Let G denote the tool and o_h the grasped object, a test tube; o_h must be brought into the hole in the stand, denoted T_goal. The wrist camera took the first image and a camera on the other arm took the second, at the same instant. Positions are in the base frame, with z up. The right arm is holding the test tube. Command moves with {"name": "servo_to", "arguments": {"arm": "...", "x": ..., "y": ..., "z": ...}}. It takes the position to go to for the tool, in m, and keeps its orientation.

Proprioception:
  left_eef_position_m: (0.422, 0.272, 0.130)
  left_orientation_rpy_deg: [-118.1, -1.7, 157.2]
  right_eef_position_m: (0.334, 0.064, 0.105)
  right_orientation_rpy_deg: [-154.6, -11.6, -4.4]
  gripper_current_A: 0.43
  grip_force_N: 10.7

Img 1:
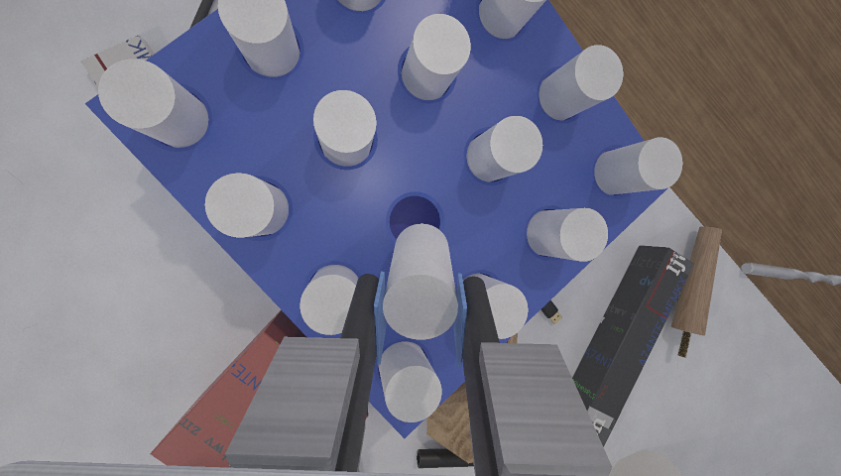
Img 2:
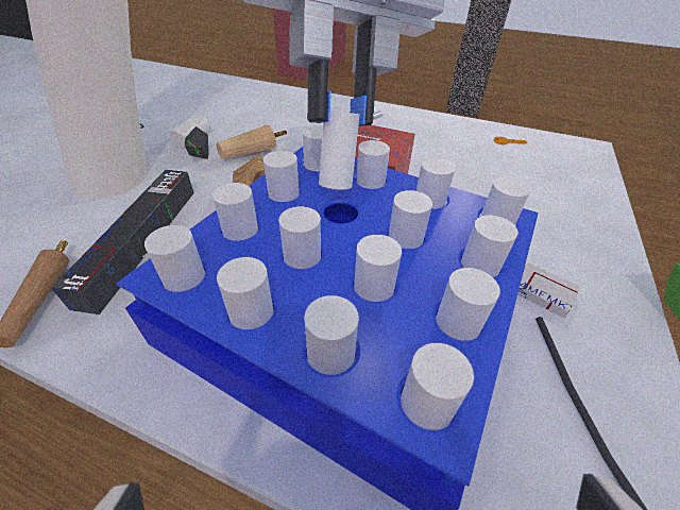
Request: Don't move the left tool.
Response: {"name": "servo_to", "arguments": {"arm": "left", "x": 0.422, "y": 0.272, "z": 0.130}}
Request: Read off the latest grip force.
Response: 10.7 N
